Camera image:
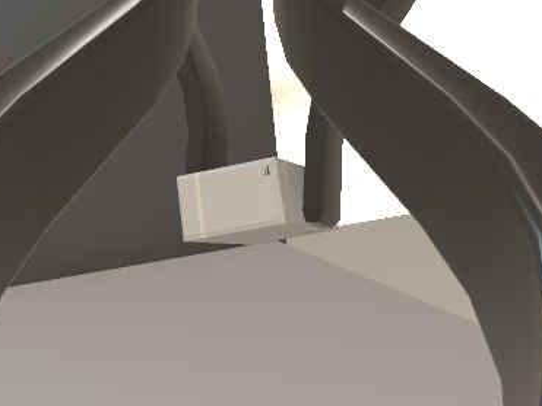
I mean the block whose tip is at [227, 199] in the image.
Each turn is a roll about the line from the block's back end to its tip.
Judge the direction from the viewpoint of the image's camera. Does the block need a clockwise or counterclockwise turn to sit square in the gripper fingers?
clockwise

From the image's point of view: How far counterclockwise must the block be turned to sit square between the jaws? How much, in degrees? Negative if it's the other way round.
-11

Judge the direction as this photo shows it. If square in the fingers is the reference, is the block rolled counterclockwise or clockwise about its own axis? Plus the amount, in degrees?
counterclockwise, 11 degrees
